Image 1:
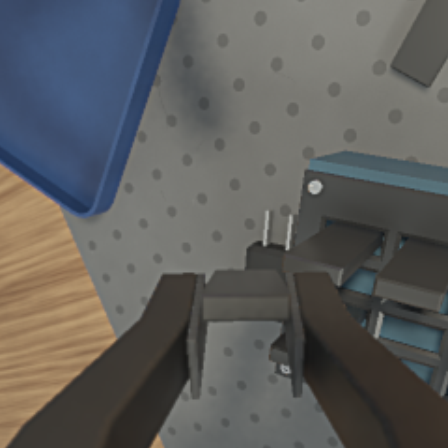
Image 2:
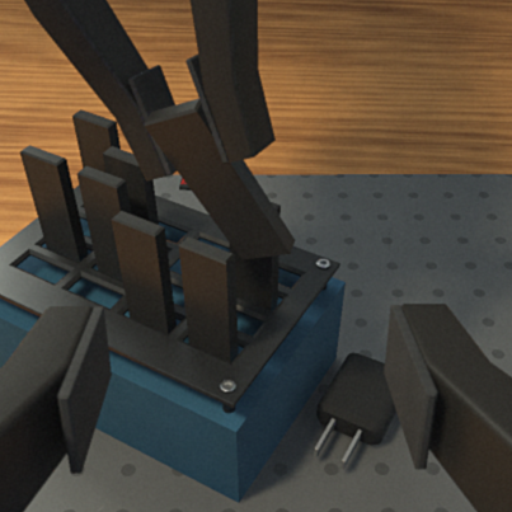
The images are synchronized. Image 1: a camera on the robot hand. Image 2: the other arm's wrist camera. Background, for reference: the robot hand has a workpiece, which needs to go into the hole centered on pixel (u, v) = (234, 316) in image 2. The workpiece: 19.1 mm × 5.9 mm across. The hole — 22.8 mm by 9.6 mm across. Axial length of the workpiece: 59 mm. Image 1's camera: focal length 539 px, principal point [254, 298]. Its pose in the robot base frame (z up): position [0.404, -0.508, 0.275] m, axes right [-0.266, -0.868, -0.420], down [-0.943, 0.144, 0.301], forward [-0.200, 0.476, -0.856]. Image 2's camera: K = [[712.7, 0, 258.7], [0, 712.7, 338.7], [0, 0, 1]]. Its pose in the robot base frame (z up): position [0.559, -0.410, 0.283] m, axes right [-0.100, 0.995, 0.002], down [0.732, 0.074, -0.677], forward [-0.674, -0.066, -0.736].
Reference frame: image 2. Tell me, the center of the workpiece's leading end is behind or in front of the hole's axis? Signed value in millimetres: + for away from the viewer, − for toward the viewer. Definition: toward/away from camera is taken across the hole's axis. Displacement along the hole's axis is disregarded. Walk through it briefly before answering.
Image 2: leading end at [269, 251], hole at [234, 316]
Image 1: leading end at [245, 279], hole at [344, 277]
Let g be the gap along the axis, d the offset away from image 2's camera, and s the offset to the right in image 2
s ≈ 13.0 mm
In image 2 it looks 21.3 mm out along the axis: 0.7 g + 0.71 d - 0.02 s = 21.3
In image 1 it looks -21.4 mm across the axis (down is positive): 0.9 d - 0.44 s = -21.4
Solving: g = 48.5 mm, d = -17.4 mm
So: -17.4

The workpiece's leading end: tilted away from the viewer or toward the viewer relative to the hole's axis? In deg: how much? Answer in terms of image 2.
1 degree away

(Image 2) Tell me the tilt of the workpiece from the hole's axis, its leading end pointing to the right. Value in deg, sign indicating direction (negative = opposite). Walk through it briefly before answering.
Leading end at [269, 251]
50 mm back along its center line: [189, 135]
If it were straight, that would be at [271, 115]
The difference has a component of 82.5 px to the left
At about 3.51 px/mm, that's 82.5 / 3.51 = 23.5 mm
Its rear end leans asin(23.5 / 50) = 28° that way, so its leading end points to the right
So: 28

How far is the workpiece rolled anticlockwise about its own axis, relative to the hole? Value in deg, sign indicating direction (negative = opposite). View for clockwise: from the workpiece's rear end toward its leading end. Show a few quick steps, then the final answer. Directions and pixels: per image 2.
Across its leading end, its midline runs from [247, 254] to [292, 248]
Matched to the hole, that would run from [249, 250] to [290, 252]
So it's rolled about 10° anticlockwise
So: 10
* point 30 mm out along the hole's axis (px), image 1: [319, 301]
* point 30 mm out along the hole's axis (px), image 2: [232, 259]
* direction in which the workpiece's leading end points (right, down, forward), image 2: [0.47, 0.59, 0.66]
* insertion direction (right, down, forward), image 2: [0.00, 0.68, 0.74]
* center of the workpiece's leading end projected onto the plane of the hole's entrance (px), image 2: [267, 348]
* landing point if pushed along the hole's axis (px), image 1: [299, 245]

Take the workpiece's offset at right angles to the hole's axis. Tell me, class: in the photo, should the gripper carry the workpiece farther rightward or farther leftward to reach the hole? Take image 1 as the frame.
It should carry it farther rightward.

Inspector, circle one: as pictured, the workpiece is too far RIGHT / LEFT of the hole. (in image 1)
Left
